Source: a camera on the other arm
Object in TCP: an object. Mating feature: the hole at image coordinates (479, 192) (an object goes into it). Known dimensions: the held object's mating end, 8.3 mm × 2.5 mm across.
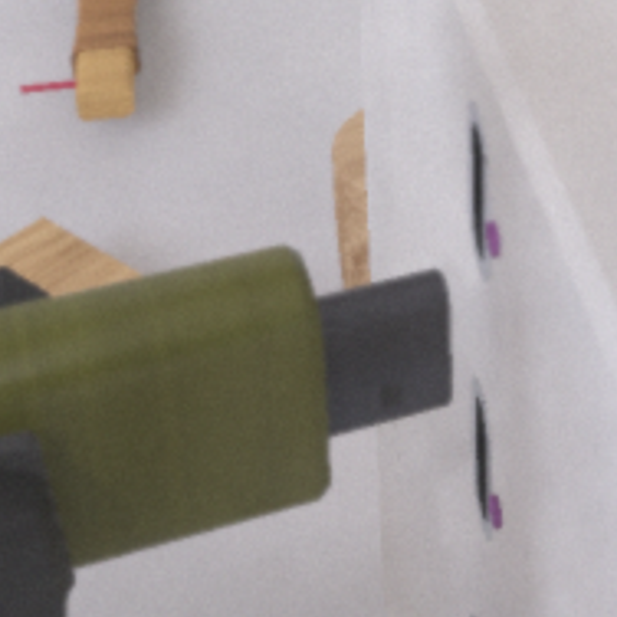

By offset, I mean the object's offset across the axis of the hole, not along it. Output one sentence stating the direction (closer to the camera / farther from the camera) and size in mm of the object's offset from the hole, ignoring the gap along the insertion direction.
The object is 6.5 mm closer to the camera.

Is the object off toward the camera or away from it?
toward

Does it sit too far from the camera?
No.

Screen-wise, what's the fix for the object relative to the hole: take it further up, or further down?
Take it further up on the screen.

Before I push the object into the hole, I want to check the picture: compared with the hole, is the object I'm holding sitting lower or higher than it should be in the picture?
lower

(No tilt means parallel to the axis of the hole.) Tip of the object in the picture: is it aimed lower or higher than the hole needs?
higher

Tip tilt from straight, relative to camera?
4° away from the camera.

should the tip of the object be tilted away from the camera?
no

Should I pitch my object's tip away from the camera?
No.
